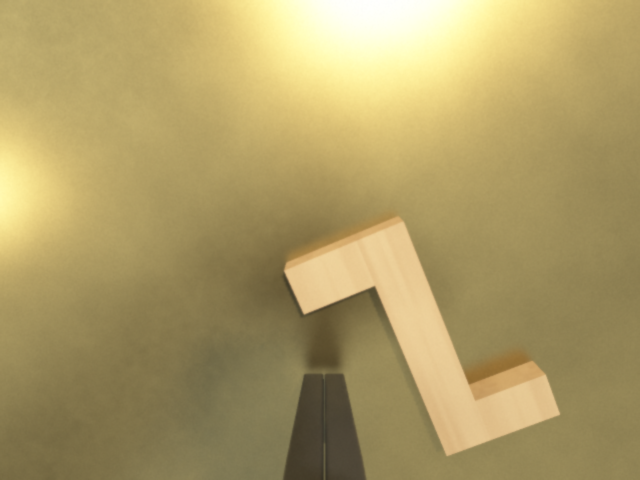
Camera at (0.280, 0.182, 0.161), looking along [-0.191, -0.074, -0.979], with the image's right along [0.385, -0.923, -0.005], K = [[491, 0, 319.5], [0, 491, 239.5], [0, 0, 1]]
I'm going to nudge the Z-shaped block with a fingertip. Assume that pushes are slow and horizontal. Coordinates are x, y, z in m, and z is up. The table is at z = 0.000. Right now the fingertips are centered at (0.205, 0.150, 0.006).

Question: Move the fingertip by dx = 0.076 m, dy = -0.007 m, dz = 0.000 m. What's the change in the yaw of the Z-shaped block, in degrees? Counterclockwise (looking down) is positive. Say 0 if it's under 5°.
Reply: -37

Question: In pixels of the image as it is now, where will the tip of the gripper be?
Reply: (437, 182)

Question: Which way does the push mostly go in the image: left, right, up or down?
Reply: up

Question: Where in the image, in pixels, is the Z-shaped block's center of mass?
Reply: (423, 338)

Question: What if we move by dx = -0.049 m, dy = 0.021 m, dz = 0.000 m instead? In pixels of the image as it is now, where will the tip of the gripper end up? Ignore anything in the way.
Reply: (218, 476)

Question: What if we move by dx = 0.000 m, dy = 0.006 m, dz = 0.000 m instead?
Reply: (307, 374)
